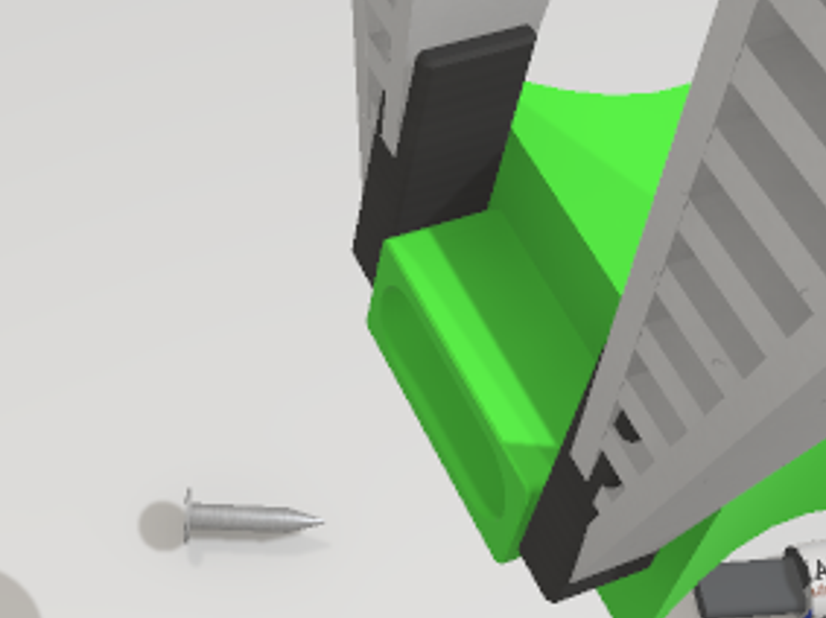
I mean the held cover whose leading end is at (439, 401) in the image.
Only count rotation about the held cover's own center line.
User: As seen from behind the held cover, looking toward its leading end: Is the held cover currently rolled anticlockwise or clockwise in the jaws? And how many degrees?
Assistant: 0.0°
